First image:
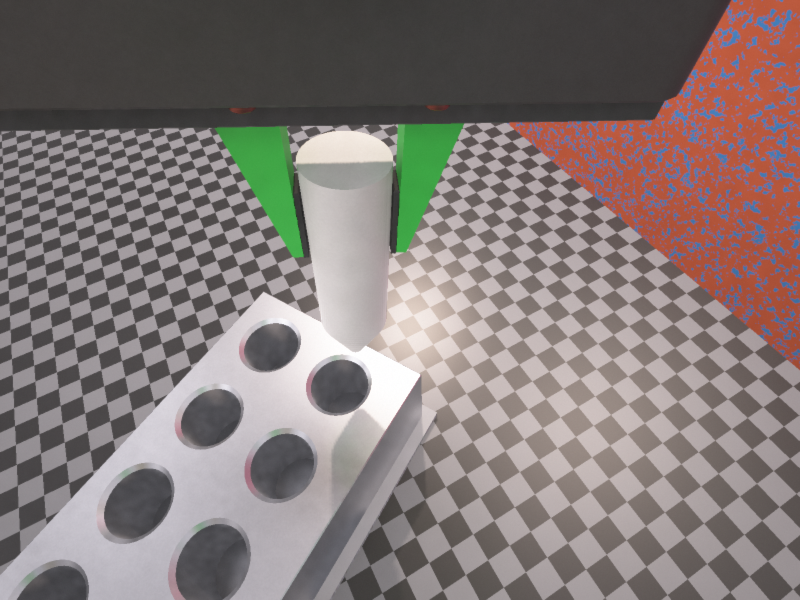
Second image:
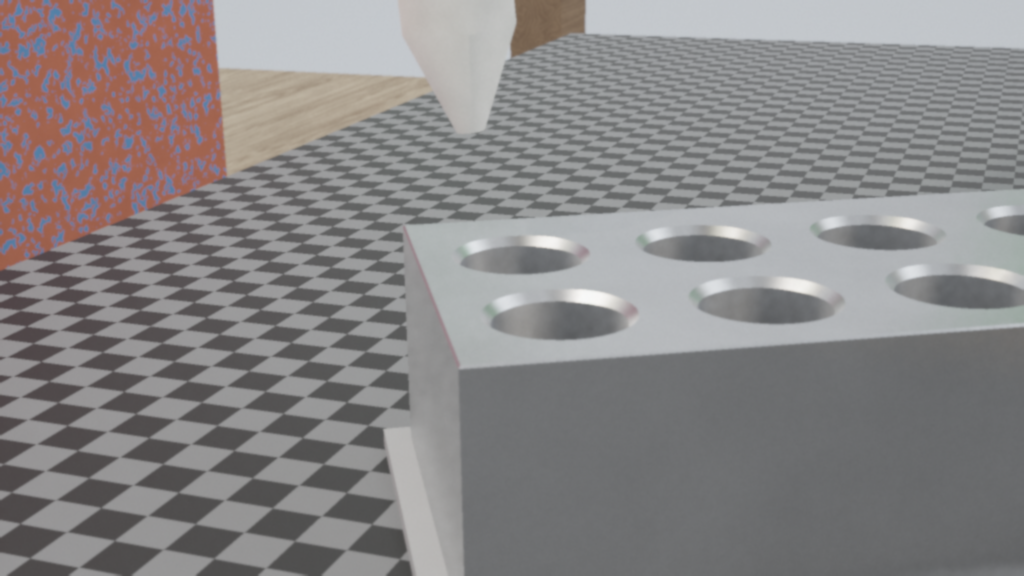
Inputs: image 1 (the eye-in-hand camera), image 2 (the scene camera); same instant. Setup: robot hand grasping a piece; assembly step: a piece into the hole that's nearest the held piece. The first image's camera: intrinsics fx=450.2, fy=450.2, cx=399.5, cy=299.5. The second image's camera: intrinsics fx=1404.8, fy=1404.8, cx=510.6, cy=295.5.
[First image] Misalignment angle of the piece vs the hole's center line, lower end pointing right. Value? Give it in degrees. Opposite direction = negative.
-6
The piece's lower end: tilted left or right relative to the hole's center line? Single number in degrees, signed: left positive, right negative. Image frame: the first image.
6
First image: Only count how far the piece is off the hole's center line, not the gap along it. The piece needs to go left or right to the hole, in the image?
Left
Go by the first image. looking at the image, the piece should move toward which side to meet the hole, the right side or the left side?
the left side
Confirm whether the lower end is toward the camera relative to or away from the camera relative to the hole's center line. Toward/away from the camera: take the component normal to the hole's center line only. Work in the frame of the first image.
away
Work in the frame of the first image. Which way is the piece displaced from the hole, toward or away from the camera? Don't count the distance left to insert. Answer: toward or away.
away
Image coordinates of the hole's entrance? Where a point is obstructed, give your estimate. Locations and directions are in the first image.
(338, 383)
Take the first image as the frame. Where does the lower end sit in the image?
(355, 346)
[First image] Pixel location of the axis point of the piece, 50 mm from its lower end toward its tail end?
(350, 253)
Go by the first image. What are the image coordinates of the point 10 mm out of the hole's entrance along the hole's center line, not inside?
(335, 373)
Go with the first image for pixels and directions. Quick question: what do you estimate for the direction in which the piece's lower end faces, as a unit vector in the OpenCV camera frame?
[-0.05, 0.60, 0.80]
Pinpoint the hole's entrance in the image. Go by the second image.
(521, 254)
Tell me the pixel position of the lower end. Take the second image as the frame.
(470, 131)
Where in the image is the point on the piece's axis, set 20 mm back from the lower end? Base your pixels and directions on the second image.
(458, 26)
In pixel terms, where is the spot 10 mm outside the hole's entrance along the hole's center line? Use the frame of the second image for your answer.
(520, 204)
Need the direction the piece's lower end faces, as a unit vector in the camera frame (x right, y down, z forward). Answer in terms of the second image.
[0.11, 0.96, 0.27]
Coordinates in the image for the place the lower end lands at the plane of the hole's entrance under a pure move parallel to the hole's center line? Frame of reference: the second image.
(473, 248)
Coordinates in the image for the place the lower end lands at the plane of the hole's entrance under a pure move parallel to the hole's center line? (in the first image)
(362, 373)
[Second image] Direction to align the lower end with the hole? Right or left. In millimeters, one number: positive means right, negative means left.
9.3
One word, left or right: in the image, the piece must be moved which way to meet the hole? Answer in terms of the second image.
right
